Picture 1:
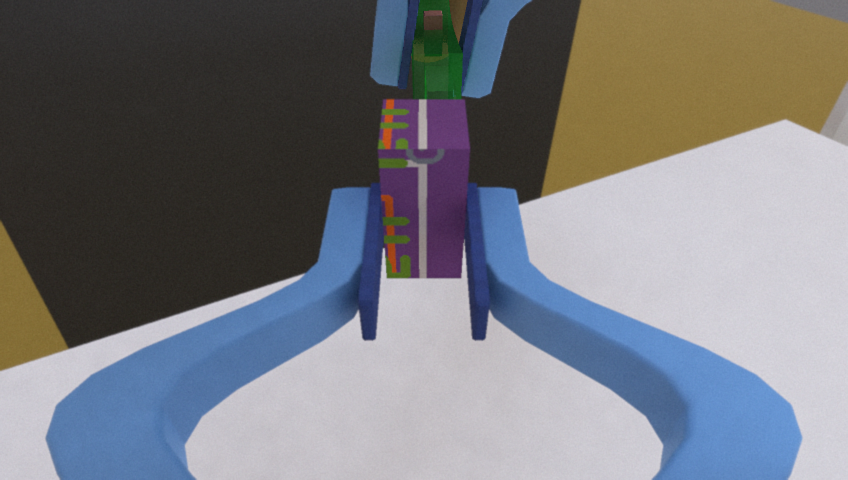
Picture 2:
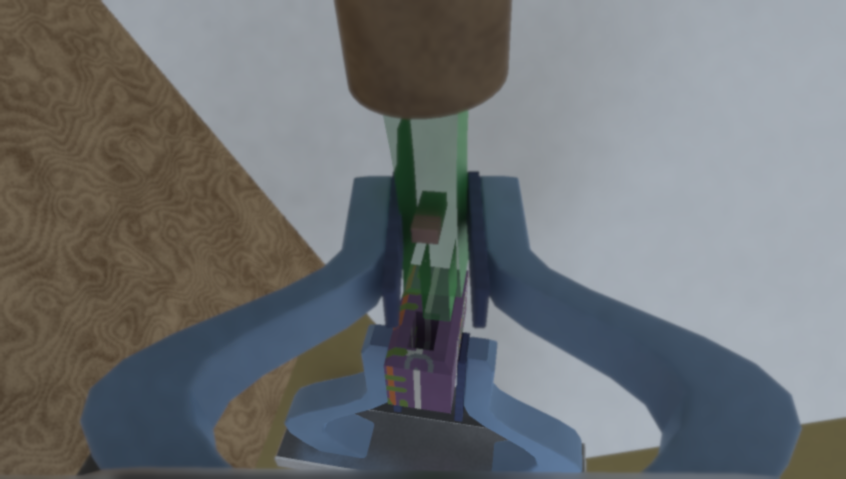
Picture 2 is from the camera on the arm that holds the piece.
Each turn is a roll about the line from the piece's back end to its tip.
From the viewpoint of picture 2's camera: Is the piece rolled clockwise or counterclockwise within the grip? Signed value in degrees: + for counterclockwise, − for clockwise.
-10

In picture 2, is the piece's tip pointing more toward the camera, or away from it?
Away

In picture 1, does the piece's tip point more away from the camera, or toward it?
Toward

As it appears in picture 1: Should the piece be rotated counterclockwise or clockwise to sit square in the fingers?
Clockwise
